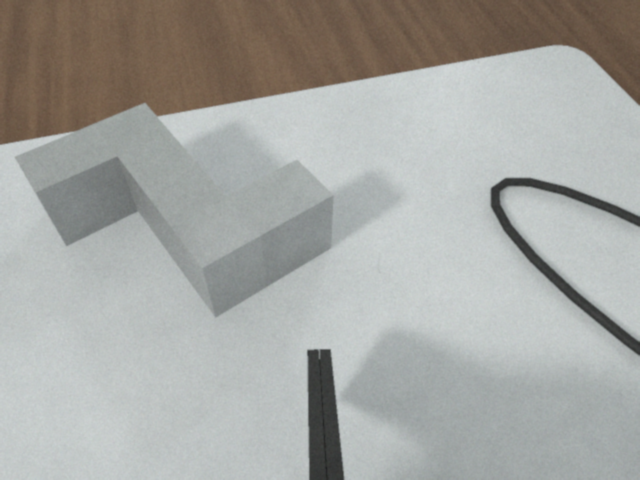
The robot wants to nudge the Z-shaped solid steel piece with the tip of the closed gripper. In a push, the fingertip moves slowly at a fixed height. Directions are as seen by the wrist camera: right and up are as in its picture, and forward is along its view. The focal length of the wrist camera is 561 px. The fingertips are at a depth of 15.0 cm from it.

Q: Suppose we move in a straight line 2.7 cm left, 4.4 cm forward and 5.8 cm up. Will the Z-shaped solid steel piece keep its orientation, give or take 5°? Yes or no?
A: No
